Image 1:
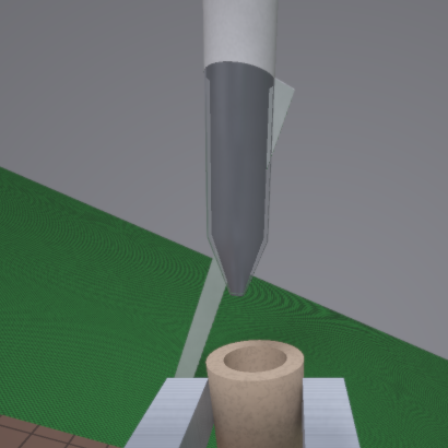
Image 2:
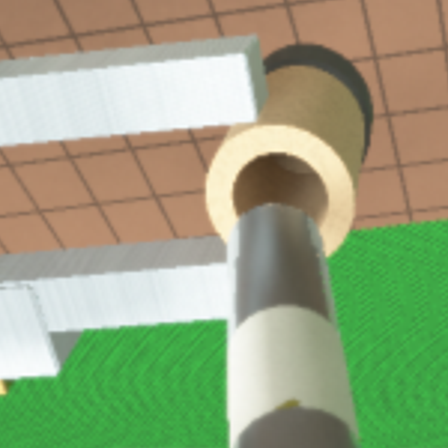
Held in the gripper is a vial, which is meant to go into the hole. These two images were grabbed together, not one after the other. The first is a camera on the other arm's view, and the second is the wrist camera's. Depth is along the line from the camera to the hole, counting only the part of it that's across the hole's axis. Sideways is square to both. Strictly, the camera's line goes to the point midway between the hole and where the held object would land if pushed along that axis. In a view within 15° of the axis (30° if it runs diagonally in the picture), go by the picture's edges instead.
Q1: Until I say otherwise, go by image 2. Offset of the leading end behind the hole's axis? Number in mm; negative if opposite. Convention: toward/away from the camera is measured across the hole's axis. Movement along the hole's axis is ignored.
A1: -5.0

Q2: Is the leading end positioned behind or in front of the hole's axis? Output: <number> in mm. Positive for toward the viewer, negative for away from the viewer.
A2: 5.0

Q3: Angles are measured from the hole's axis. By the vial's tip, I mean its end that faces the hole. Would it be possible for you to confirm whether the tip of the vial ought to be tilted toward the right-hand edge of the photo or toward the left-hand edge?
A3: It ought to be tilted toward the right-hand edge.
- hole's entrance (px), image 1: (255, 358)
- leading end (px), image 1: (237, 294)
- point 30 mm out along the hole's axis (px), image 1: (250, 266)
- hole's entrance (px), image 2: (280, 200)
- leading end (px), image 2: (272, 213)
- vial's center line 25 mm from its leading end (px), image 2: (278, 270)
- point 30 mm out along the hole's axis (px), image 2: (263, 254)
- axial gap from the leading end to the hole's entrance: 21.0 mm
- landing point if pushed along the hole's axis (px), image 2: (284, 178)
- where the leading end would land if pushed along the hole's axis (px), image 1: (241, 356)

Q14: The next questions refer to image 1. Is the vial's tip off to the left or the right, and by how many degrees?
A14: The left, 5°
